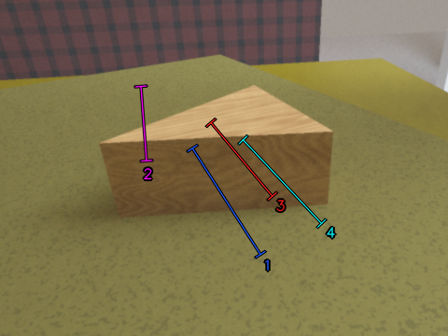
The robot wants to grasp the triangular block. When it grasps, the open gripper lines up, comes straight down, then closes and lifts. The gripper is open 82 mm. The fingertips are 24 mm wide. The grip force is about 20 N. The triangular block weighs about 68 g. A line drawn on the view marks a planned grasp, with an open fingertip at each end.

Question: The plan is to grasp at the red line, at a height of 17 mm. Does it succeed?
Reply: Yes.
